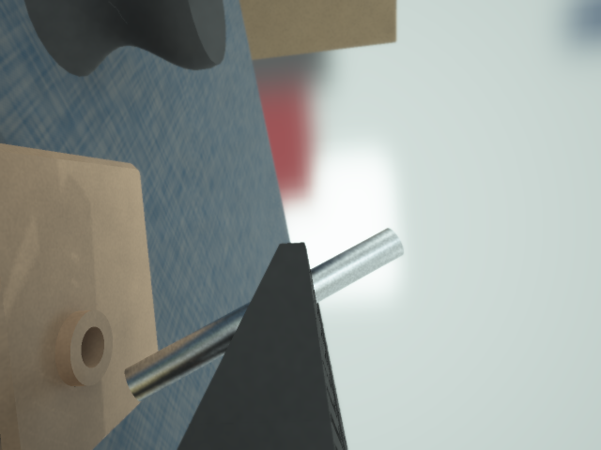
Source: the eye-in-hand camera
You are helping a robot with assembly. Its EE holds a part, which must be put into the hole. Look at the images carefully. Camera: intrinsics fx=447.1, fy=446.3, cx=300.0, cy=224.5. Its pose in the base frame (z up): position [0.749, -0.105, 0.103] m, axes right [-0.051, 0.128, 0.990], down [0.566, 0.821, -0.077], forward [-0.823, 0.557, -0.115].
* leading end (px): (133, 384)
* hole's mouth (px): (93, 347)
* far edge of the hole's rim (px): (104, 347)
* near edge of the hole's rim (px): (81, 346)
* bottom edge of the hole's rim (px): (91, 368)
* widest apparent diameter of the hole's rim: 42 px
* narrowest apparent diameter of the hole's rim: 23 px
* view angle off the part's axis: 75°
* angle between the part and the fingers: 119°
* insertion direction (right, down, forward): [-0.99, 0.08, 0.11]
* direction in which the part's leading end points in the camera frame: [-0.87, 0.45, -0.19]
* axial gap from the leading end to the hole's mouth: 8.3 mm
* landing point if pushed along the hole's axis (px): (99, 386)
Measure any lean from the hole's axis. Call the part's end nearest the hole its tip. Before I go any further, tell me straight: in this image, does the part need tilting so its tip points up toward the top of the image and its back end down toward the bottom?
Yes
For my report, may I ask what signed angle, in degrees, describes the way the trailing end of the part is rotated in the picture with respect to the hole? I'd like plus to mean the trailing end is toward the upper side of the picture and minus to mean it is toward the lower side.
+27°
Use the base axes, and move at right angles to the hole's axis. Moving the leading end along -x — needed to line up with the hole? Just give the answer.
yes
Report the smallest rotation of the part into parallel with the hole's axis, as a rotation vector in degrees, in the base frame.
[-9, 27, 0]
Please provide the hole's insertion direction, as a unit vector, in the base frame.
[0.00, 0.00, -1.00]
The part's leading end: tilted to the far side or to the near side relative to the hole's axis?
near side
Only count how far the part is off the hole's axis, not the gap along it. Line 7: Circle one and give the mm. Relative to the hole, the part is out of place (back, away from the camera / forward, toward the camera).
Back, away from the camera, 3.8 mm
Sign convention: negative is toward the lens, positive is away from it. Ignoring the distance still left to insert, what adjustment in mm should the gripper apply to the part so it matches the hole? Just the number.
-3.8
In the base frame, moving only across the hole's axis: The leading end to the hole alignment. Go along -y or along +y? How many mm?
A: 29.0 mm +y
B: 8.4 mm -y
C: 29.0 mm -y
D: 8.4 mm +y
B
